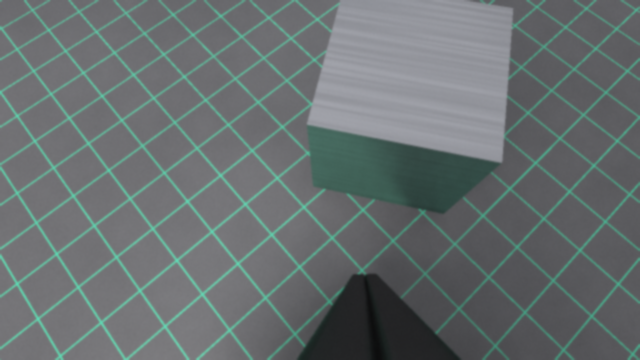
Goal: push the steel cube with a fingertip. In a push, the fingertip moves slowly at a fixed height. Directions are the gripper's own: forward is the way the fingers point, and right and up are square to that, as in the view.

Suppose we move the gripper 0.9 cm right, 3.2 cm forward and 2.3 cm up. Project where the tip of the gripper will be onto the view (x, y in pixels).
[385, 161]

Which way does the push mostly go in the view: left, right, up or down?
up

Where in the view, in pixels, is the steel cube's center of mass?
[399, 109]

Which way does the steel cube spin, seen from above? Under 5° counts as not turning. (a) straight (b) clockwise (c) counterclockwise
a
